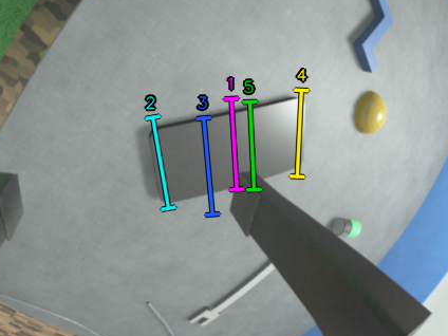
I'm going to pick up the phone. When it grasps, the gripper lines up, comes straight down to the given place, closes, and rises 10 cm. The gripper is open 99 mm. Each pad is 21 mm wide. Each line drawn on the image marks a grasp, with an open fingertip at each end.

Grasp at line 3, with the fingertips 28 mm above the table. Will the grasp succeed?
No
